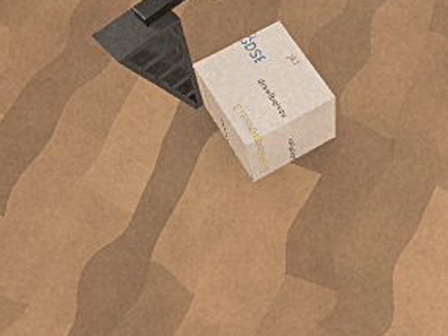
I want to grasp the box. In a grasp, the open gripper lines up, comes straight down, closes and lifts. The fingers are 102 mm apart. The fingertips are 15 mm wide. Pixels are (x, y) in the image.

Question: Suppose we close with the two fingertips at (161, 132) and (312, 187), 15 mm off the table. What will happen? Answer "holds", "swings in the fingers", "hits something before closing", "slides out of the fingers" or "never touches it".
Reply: slides out of the fingers
